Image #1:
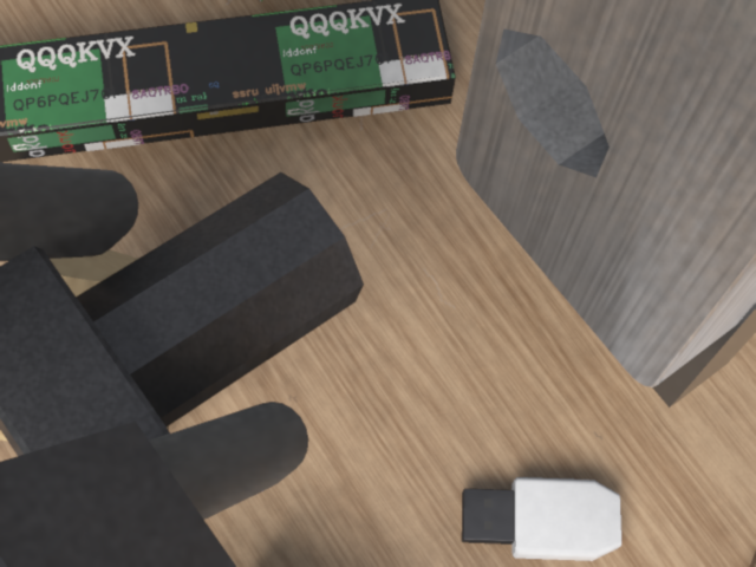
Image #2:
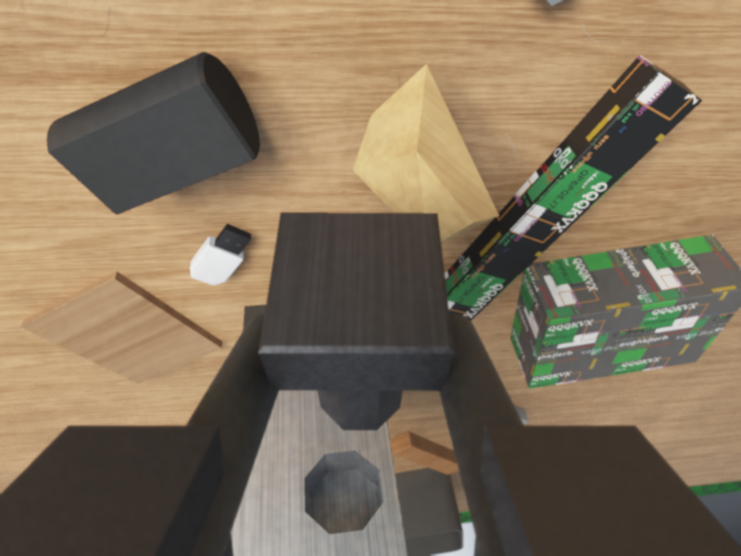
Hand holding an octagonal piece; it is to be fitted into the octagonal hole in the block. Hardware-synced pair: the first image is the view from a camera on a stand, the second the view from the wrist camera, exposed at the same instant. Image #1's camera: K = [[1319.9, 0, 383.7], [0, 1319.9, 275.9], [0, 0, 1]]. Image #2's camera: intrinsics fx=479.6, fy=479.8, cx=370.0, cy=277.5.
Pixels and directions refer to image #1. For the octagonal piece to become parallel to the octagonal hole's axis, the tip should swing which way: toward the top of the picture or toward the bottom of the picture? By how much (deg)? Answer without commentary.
1.1 degrees up

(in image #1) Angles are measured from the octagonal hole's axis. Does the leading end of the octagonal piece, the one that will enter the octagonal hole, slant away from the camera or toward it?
away

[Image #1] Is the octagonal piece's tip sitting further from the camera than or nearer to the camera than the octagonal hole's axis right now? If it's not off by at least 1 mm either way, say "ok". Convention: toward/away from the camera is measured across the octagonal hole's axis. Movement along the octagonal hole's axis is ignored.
Further

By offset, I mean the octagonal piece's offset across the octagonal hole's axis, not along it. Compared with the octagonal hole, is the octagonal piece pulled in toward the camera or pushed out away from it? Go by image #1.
Pushed out
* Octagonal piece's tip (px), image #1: x=318, y=237
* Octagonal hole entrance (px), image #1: x=550, y=103
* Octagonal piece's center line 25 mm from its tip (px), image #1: x=201, y=311
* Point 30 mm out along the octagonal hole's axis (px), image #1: x=413, y=195
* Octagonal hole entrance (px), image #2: x=343, y=490
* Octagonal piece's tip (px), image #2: x=360, y=391
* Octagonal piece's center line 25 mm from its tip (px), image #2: x=359, y=355
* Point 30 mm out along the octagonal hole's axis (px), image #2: x=339, y=460
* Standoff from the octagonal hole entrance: 43 mm
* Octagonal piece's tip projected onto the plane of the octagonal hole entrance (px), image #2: x=362, y=444
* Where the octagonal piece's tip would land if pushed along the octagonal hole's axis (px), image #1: x=507, y=112

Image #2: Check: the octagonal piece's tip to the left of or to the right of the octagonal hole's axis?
Right

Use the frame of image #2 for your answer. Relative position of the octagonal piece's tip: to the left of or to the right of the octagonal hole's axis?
Right
